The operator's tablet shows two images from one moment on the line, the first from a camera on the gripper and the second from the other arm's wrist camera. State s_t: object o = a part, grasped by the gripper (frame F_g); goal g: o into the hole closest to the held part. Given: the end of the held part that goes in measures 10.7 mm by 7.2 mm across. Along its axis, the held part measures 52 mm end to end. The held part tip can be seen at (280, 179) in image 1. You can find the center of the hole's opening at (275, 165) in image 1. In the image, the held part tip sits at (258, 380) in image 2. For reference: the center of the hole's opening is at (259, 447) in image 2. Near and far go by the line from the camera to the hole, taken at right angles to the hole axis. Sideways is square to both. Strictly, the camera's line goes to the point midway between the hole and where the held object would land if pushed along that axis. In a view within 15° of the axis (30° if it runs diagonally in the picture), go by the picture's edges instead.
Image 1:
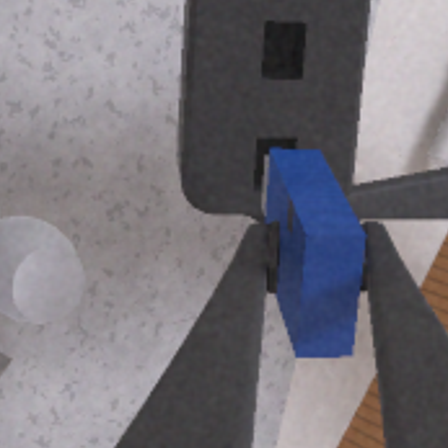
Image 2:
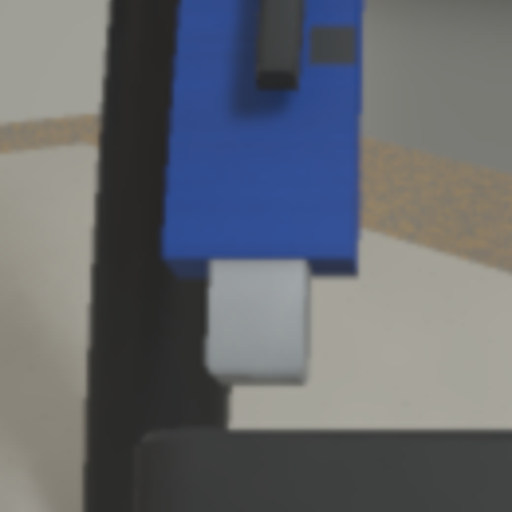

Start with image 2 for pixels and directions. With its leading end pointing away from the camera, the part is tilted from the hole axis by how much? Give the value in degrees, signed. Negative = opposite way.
-0.4
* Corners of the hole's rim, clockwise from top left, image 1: (256, 137), (297, 138), (293, 192), (252, 191)
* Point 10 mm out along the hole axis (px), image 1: (282, 182)
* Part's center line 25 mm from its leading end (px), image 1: (301, 228)
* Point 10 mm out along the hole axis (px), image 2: (261, 359)
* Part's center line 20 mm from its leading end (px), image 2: (264, 208)
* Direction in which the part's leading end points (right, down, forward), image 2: [0.00, 0.97, -0.23]
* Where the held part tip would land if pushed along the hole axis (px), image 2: (257, 447)
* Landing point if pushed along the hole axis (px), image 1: (275, 166)
